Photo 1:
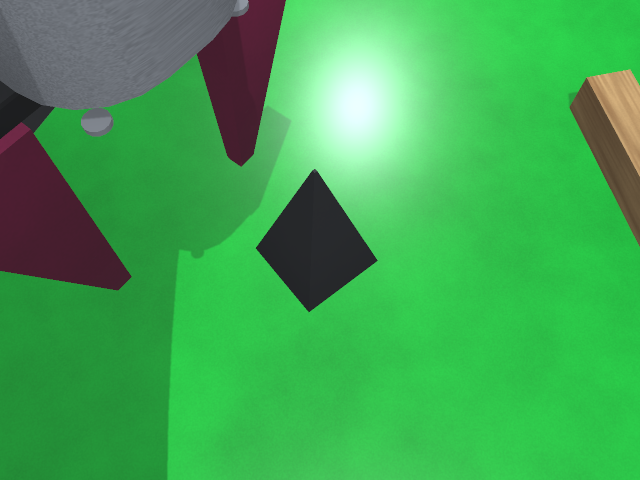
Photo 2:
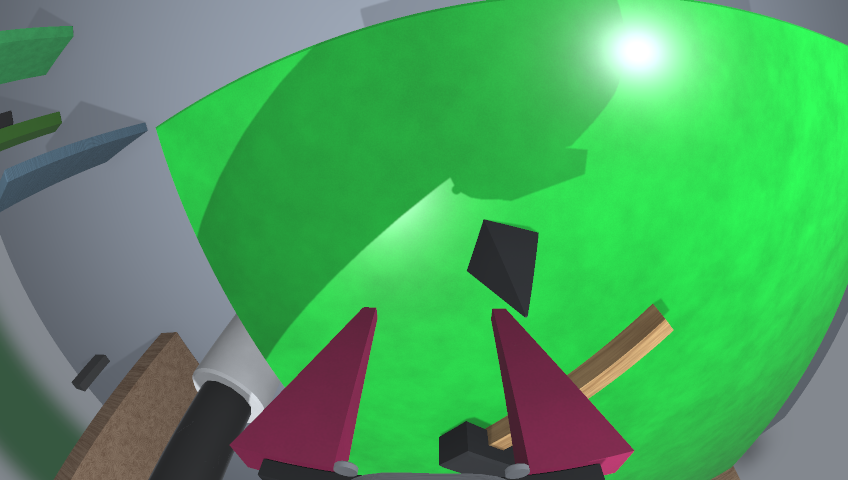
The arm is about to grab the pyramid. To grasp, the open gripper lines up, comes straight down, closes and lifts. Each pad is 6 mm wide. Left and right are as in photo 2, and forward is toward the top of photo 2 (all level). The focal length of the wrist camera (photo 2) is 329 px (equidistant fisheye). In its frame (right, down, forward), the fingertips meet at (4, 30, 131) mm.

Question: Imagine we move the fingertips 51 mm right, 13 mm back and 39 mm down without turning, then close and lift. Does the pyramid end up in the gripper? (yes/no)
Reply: yes

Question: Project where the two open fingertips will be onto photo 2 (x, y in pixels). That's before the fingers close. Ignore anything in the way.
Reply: (485, 287) and (567, 286)
